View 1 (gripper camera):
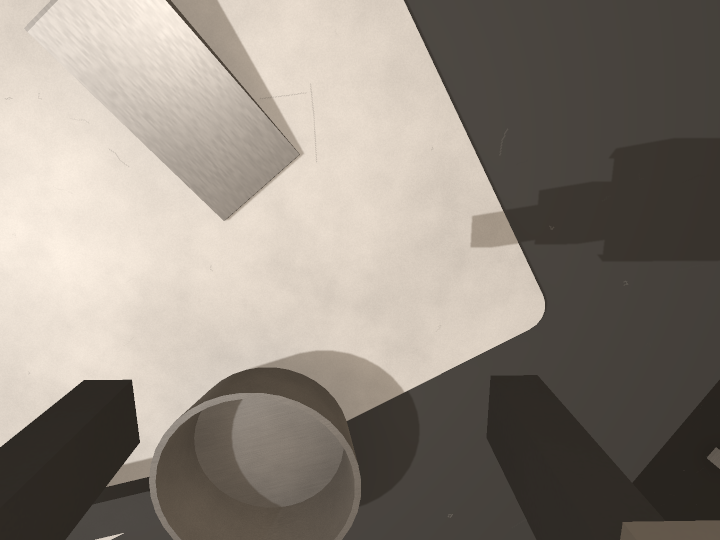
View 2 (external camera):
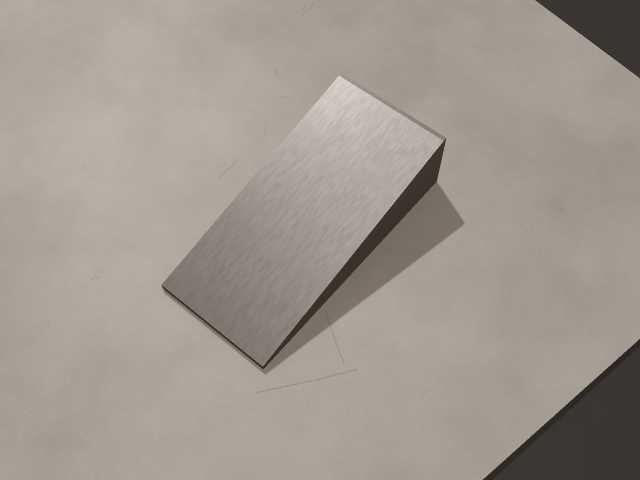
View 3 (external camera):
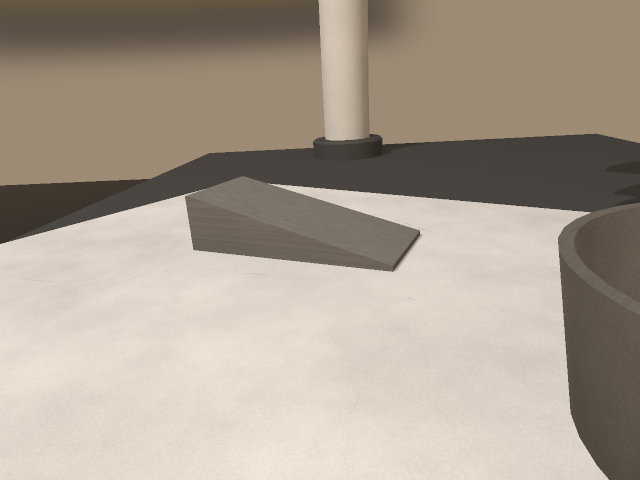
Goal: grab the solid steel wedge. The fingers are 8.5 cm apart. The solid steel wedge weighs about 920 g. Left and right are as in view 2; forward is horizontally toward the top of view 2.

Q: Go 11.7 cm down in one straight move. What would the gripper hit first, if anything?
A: Nothing
